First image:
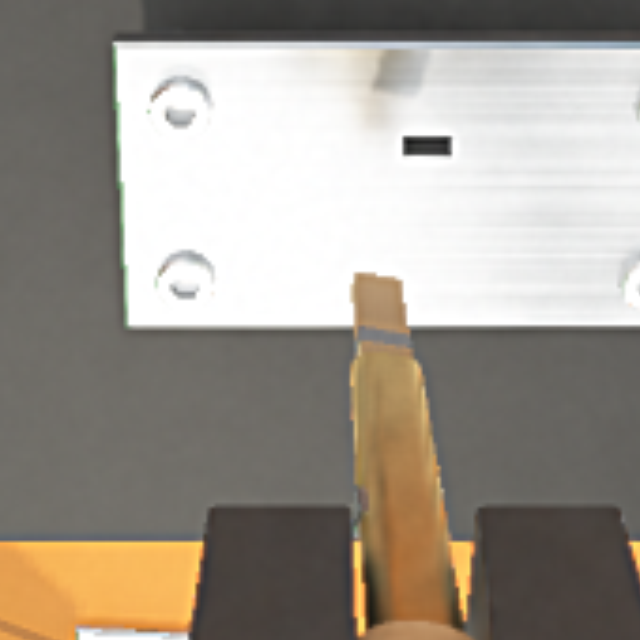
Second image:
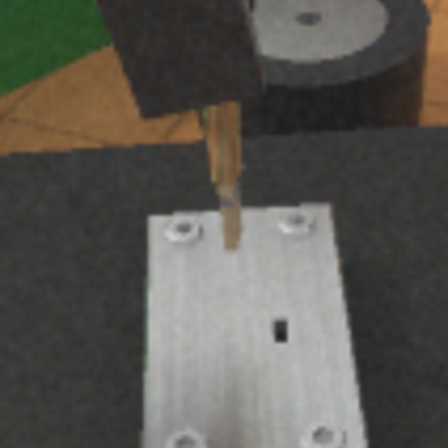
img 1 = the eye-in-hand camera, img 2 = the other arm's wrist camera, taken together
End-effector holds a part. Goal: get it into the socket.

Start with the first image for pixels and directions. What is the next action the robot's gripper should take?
Turn the part 12 deg counterclockwise, as seen from its tail end. Shift the part 5.5 mm right and 4.7 mm toward the camera. Then guide it straight in.
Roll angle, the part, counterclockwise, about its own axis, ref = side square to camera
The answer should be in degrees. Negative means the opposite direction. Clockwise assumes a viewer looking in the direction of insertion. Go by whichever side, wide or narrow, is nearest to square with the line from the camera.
-19
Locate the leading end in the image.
(375, 282)
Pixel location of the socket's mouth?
(427, 146)
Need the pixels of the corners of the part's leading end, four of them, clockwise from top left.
(354, 269), (402, 277), (397, 294), (349, 286)
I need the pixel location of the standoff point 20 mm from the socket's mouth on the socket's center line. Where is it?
(450, 281)
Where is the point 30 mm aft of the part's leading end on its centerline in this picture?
(408, 571)
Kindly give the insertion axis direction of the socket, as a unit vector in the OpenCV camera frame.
[0.00, -0.37, 0.93]
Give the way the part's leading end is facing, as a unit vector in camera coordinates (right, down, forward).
[-0.02, -0.39, 0.92]
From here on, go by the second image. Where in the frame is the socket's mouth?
(280, 330)
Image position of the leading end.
(233, 241)
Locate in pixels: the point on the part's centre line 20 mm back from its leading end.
(220, 109)
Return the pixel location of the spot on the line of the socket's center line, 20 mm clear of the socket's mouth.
(276, 213)
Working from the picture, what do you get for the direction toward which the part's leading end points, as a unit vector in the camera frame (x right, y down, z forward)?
[0.07, 0.64, 0.77]
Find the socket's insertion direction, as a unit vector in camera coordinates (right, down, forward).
[0.05, 0.65, 0.76]
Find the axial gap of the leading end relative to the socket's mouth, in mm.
11.8 mm
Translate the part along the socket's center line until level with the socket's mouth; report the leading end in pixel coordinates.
(238, 307)
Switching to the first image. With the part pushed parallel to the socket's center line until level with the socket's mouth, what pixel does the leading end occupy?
(368, 203)
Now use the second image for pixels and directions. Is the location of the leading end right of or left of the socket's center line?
left
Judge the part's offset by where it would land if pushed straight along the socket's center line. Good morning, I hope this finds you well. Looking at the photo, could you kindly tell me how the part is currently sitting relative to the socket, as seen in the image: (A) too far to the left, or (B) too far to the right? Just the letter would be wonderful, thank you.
A
